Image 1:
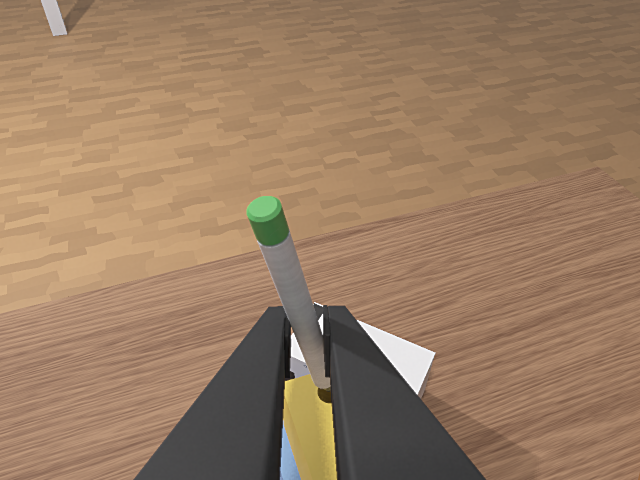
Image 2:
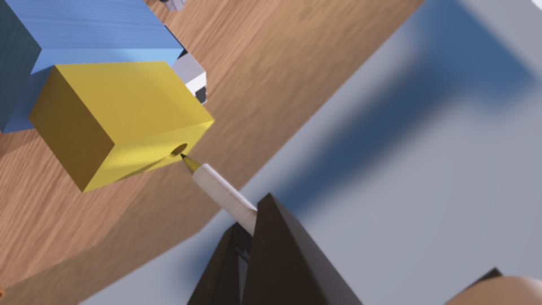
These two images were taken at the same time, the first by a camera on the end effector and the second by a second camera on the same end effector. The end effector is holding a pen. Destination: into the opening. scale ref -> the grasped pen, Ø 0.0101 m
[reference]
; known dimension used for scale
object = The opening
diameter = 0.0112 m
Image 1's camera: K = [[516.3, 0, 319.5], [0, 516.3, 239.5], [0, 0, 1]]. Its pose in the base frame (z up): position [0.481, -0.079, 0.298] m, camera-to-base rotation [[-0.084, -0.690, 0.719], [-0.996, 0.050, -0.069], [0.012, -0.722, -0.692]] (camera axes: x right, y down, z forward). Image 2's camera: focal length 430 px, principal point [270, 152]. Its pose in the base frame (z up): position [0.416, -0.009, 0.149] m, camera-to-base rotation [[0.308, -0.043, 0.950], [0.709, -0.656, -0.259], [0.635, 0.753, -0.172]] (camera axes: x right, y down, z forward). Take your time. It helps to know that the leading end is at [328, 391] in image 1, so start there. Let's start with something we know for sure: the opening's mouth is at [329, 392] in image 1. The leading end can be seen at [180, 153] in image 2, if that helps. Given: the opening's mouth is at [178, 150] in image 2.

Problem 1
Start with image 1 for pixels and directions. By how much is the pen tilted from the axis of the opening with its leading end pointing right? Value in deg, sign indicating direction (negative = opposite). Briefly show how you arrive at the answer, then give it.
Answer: Leading end at [328, 391]
50 mm back along its center line: [309, 335]
If it were straight, that would be at [332, 324]
The difference has a component of 22.2 px left
At about 2.6 px/mm, that's 22.2 / 2.6 = 8.5 mm
Its tail end leans asin(8.5 / 50) = 10° that way, so its leading end points right
Answer: 10
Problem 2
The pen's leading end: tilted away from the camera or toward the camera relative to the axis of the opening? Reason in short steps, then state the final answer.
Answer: Leading end at [328, 391]
50 mm back along its center line: [309, 335]
If it were straight, that would be at [332, 324]
The difference has a component of 11.1 px toward the camera
At about 2.13 px/mm, that's 11.1 / 2.13 = 5.2 mm
Its tail end leans asin(5.2 / 50) = 6° that way, so its leading end points away from the camera
Answer: away
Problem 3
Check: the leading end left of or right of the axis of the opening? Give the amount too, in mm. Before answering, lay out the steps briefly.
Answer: Leading end at [328, 391], opening at [329, 392]
Gap along the axis ≈ 2.5 mm
Pushed straight in, it lands at [328, 393]
Its miss has a component of 0.6 px left
Scale that way ≈ 2.18 px/mm
Offset = 0.6 / 2.18 = 0.3 mm
Answer: 0.3 mm left
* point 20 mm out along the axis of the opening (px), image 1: [330, 368]
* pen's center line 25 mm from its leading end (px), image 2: [216, 186]
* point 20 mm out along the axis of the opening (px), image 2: [202, 181]
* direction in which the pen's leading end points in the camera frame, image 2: [-0.73, -0.62, 0.29]
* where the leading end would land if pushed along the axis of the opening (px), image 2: [177, 150]
